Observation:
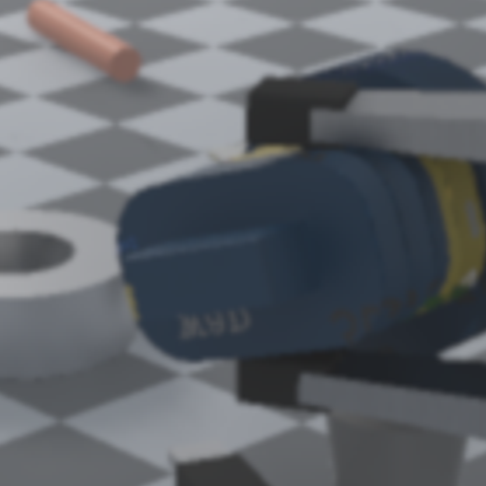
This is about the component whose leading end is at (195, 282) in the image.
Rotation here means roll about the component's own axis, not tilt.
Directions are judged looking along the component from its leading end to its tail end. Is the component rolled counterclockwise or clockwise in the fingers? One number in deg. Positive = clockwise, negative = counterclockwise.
-19

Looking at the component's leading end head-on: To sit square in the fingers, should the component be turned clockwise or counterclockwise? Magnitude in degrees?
clockwise, 19 deg

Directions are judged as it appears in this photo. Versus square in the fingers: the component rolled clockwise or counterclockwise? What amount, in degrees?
counterclockwise, 19 deg
